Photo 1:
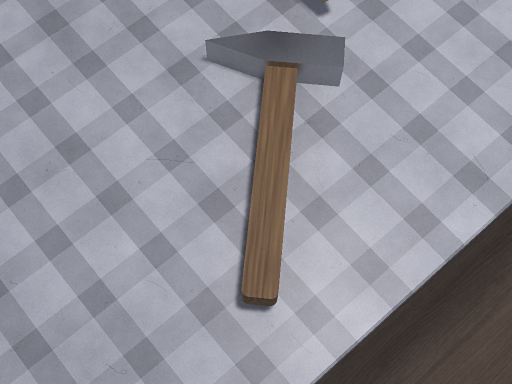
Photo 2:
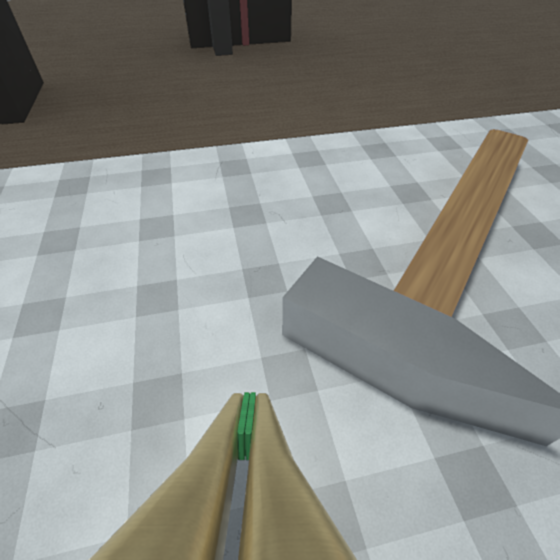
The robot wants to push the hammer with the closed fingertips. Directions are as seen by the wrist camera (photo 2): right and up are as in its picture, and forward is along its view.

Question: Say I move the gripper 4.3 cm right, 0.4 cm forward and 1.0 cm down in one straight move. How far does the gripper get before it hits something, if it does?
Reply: All the way

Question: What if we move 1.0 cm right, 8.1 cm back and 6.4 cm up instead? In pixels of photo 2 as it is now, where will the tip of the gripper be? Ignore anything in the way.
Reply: (270, 165)

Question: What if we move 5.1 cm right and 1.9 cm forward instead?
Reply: (373, 388)
